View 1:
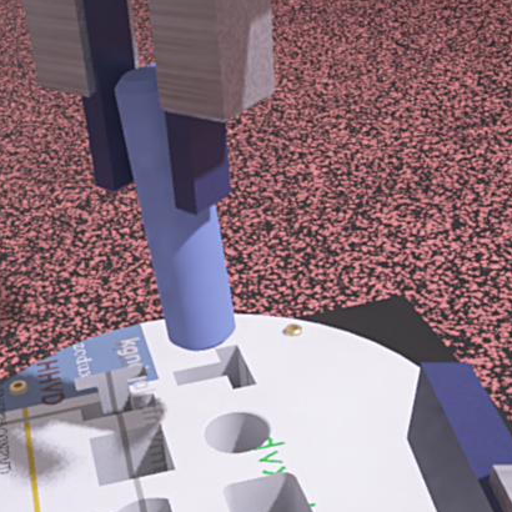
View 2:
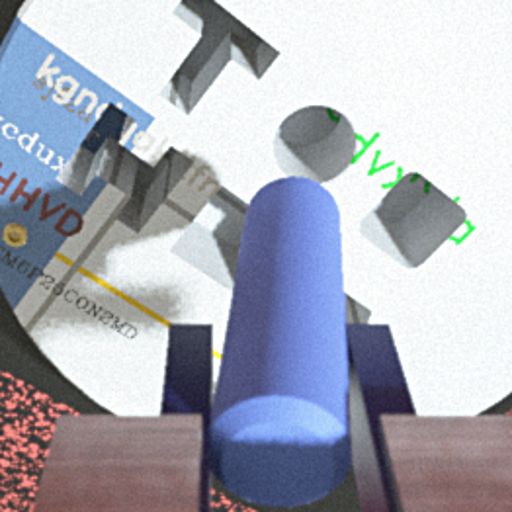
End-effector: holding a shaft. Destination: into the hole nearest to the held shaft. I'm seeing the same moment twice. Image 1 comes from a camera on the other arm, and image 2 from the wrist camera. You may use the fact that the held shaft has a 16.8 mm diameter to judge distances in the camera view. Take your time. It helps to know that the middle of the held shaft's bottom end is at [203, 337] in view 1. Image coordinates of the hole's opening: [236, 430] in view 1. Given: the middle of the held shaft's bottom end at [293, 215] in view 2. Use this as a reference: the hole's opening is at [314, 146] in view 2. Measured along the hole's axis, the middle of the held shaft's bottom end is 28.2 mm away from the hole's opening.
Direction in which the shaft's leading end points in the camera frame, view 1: [0.20, 0.84, 0.51]
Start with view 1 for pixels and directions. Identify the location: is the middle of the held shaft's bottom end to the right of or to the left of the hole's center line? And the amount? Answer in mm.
6.0 mm left
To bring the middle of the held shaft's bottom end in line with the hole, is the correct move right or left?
Right
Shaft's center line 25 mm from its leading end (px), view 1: [185, 245]
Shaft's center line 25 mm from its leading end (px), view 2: [288, 286]
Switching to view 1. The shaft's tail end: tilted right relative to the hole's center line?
No
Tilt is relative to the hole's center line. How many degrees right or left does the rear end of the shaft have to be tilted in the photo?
4.1° right.
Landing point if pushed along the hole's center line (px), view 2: [283, 156]
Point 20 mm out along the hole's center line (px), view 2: [323, 186]
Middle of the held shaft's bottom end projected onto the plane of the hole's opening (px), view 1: [212, 426]
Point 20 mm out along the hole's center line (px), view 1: [230, 368]
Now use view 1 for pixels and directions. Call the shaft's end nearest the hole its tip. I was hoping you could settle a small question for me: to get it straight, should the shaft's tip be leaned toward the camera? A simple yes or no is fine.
No
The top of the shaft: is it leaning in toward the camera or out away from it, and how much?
Out away from the camera, 3.6 degrees
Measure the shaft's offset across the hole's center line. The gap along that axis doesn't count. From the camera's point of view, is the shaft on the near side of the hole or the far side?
The far side.
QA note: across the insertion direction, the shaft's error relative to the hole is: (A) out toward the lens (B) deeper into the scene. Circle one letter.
B
